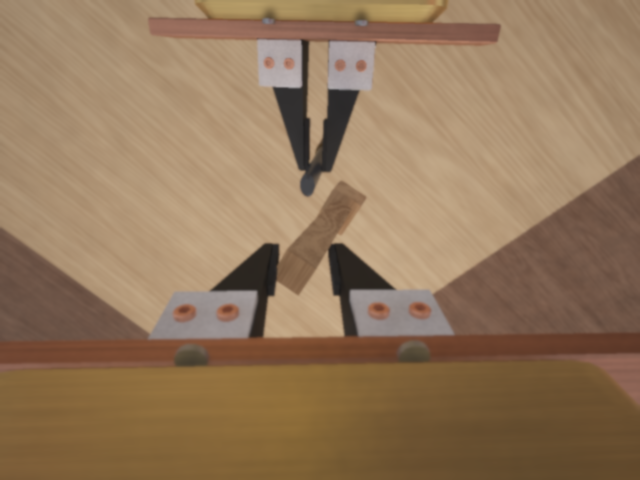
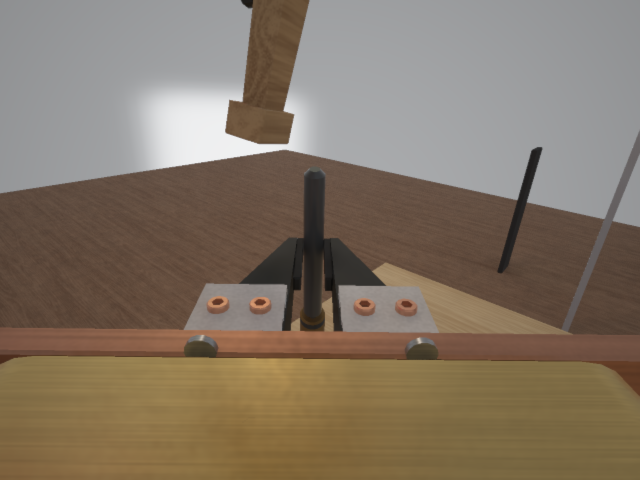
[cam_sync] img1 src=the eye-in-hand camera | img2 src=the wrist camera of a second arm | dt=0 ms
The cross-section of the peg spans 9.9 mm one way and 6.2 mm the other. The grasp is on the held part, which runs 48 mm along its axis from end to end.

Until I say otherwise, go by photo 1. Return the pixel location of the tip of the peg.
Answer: (306,186)
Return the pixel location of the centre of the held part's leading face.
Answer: (344,203)
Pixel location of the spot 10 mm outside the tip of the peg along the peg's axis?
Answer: (302,195)
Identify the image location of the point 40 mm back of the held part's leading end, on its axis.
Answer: (304,257)
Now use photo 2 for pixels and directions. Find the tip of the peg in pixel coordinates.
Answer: (314,169)
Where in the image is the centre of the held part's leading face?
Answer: (257,139)
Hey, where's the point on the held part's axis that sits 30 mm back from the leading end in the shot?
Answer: (278,18)
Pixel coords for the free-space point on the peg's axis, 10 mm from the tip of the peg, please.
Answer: (315,132)
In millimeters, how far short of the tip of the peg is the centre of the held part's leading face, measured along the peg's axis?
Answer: 7.5 mm
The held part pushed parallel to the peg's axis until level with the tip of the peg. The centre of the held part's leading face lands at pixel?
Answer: (259,165)
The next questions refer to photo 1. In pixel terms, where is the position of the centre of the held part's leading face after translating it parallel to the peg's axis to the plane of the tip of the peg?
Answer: (345,196)
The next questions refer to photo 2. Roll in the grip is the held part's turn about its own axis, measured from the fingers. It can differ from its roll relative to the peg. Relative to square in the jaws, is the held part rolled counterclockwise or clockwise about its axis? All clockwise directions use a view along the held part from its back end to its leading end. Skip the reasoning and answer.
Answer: Clockwise
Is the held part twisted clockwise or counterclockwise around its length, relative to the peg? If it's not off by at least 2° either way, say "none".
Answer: Clockwise
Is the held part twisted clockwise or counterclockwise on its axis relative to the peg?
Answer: Clockwise
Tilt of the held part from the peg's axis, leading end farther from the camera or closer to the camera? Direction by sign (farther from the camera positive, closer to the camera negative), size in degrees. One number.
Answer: -2
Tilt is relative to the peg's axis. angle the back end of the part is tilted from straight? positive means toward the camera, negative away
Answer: -2°
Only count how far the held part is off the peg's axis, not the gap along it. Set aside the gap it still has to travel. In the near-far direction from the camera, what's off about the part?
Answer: It's too far from the camera.
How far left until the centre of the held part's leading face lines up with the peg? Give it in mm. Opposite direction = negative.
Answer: -15.8
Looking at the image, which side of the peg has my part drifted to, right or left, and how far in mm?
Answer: Left, 15.8 mm
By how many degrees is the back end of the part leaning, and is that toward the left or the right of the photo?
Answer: 12°, toward the right.
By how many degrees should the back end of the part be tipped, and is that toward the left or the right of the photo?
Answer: 12°, toward the left.
